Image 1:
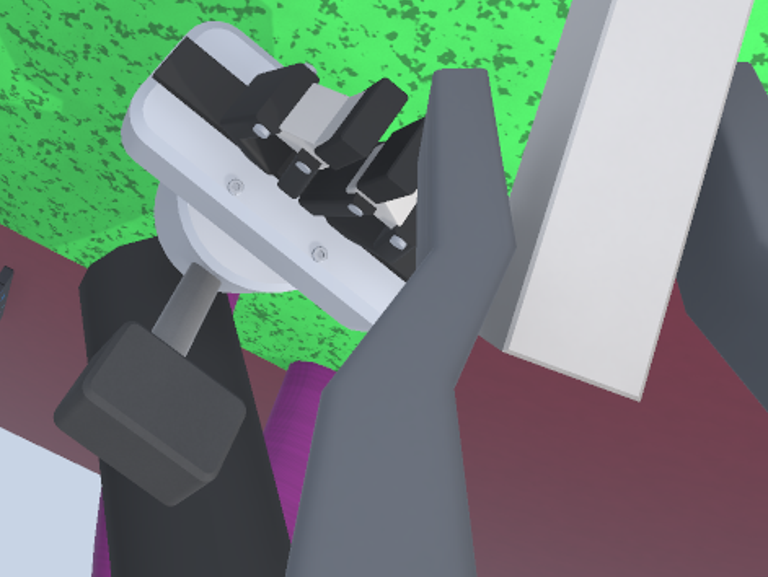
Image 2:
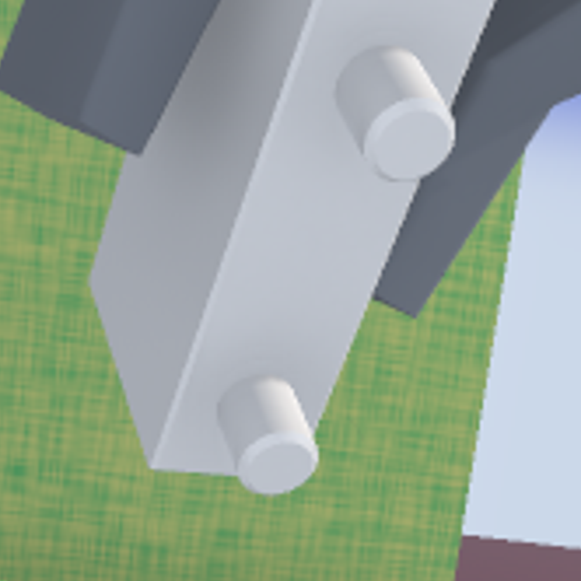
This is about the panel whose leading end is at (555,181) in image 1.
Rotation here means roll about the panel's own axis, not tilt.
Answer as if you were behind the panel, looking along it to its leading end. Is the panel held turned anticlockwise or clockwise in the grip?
Clockwise
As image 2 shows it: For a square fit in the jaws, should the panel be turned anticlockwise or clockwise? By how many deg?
Clockwise, 21.0°
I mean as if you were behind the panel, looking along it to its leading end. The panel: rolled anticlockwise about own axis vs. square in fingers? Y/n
No
